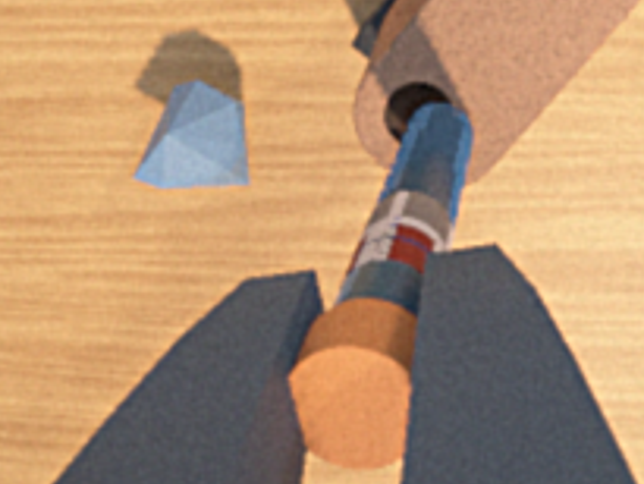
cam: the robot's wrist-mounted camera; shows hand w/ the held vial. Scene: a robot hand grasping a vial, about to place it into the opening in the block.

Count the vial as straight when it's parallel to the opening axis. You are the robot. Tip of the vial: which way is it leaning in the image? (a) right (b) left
a

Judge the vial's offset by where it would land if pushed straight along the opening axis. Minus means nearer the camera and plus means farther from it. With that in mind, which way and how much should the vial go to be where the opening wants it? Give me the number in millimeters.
-2.1 mm

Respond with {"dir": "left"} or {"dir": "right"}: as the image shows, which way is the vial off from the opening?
{"dir": "right"}

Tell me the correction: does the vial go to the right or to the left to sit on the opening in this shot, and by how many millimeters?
To the left, 4.1 millimeters

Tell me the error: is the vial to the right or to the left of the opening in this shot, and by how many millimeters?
To the right, 4.1 millimeters
